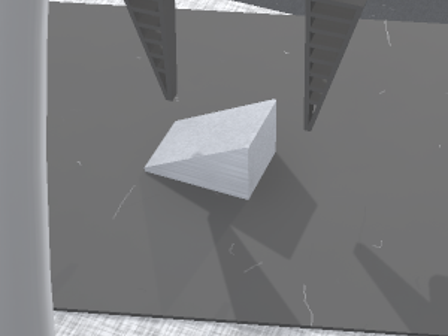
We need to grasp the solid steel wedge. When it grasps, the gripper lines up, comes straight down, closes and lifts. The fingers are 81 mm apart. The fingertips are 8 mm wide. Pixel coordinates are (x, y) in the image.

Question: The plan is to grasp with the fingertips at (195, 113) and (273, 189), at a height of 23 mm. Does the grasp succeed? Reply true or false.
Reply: false
